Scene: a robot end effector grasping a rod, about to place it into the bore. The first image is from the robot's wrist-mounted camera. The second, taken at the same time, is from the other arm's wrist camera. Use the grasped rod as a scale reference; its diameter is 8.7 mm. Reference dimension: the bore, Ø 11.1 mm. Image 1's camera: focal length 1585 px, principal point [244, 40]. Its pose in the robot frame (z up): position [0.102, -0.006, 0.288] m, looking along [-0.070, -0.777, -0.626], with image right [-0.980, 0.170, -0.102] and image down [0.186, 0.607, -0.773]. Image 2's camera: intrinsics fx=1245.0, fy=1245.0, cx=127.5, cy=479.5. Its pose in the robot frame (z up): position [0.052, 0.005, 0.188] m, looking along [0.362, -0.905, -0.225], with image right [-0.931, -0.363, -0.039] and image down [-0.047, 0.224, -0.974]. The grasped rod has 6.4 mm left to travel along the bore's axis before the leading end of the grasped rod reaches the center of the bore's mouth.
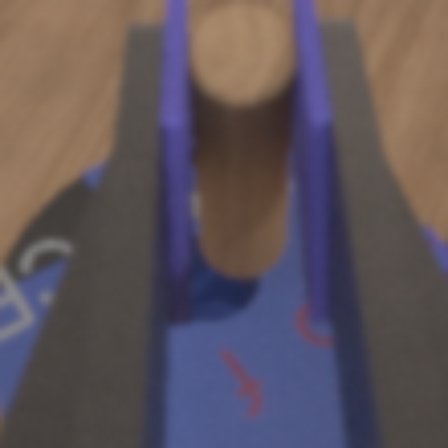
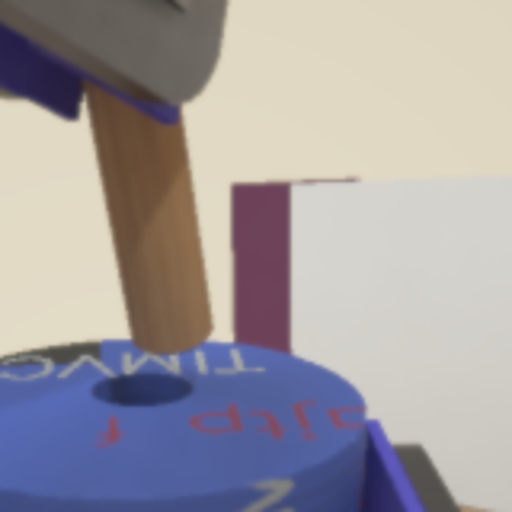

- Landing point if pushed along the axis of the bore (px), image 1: [243, 274]
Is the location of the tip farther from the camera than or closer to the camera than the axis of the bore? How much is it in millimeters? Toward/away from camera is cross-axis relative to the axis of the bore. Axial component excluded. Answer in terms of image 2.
Closer, 2 mm
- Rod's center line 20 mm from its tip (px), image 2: [142, 154]
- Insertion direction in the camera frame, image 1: [0.00, 0.68, 0.74]
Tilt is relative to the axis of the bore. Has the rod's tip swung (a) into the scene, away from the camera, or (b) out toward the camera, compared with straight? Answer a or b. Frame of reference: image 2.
a
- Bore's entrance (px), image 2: [142, 389]
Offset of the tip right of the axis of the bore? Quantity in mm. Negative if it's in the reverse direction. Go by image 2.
3
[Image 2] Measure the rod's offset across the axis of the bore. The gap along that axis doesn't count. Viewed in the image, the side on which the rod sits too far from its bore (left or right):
Right
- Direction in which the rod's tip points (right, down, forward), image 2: [0.17, 0.79, 0.59]
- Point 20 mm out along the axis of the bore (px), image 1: [202, 156]
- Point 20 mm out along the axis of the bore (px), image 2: [136, 202]
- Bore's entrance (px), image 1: [207, 276]
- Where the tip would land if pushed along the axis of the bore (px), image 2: [173, 393]
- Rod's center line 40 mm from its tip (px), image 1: [242, 62]
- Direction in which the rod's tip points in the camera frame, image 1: [0.00, 0.45, 0.89]
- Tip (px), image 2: [172, 335]
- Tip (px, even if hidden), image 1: [243, 238]
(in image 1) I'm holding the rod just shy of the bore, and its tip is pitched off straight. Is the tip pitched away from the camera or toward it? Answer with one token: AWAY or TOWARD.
AWAY
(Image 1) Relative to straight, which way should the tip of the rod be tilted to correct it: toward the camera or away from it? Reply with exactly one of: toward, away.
toward
